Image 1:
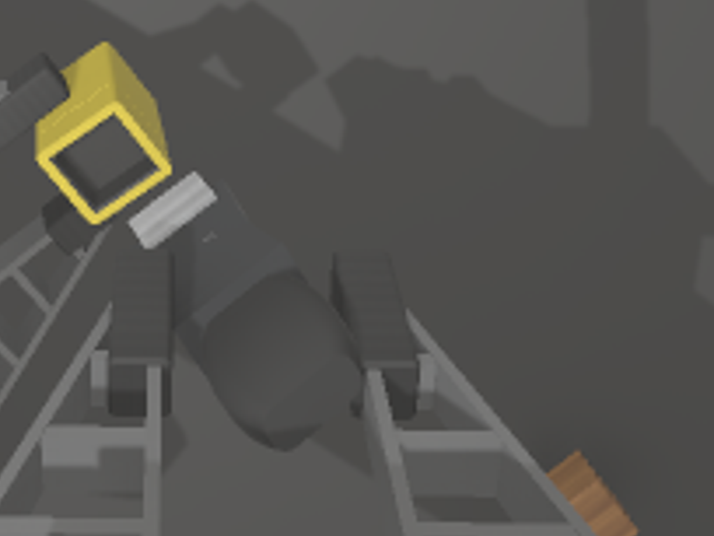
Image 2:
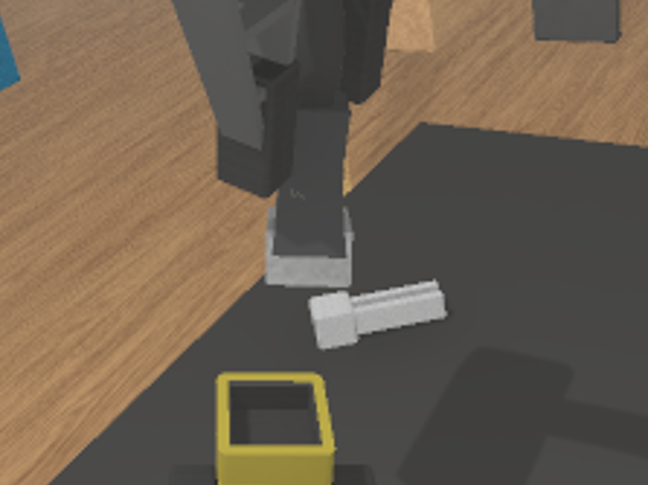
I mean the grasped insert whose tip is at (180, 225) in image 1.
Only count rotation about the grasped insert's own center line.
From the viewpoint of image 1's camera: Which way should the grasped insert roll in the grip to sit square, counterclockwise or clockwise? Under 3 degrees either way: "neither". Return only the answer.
clockwise
